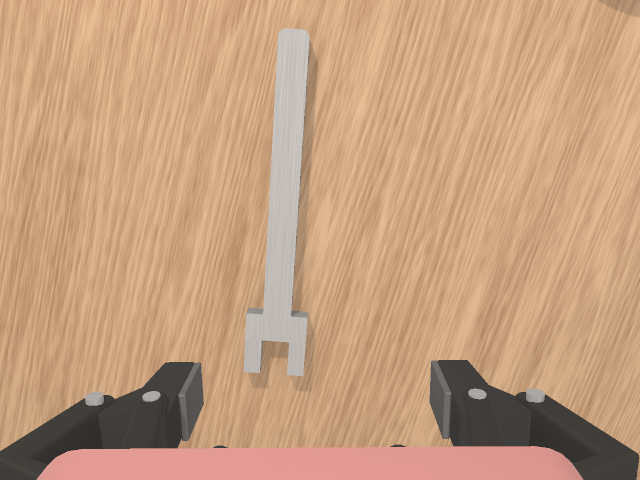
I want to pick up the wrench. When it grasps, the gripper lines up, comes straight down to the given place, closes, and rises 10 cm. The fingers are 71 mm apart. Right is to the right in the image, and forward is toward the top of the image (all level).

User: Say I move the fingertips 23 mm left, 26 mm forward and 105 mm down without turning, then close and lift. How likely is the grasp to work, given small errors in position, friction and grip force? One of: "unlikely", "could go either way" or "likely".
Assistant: likely
